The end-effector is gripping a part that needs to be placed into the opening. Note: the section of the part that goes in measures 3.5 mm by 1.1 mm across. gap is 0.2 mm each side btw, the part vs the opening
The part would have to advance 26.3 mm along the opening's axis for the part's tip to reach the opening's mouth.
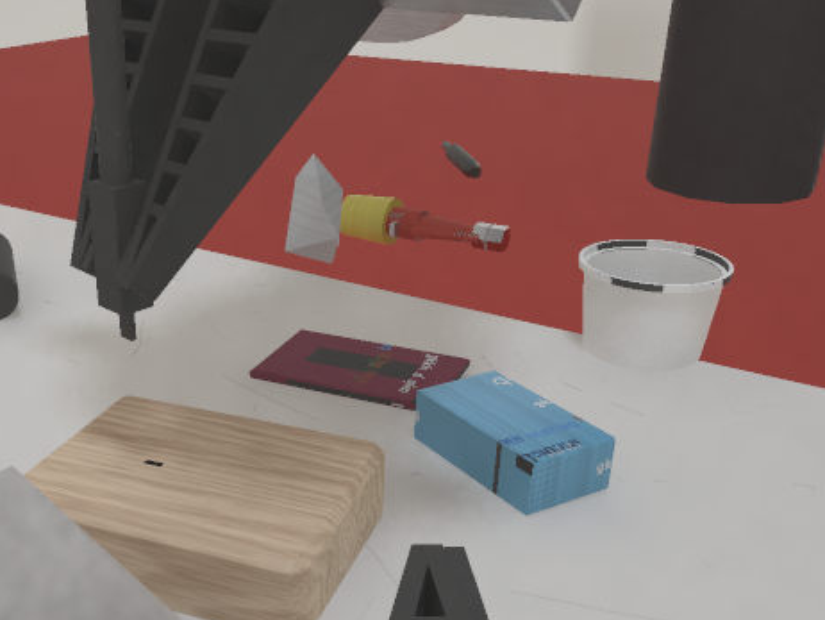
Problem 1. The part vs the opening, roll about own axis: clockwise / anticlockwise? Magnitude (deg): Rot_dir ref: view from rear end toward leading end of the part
Can't tell exactly from this view: somewhere between 62° clockwise and 16° clockwise. A closer look or another angle would help.
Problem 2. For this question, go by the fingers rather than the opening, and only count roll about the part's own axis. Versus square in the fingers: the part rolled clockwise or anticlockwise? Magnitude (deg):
Hard to tell from this view: probably between 21° clockwise and 24° anticlockwise. I'd look again from closer, or from another side.
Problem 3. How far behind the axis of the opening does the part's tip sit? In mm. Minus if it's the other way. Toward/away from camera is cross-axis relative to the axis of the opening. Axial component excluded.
3
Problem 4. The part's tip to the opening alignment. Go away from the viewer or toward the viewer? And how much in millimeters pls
3 mm toward
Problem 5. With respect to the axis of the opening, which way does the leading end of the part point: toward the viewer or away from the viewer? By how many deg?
0°
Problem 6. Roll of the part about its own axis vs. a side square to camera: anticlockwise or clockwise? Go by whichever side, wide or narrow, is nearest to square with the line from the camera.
anticlockwise
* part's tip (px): [128, 338]
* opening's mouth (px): [153, 463]
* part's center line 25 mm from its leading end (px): [118, 210]
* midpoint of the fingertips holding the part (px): [111, 283]
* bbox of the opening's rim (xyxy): [143, 459, 163, 466]
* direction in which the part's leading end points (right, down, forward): [0.02, 0.89, 0.45]
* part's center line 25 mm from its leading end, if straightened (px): [118, 210]
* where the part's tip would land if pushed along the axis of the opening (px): [137, 458]
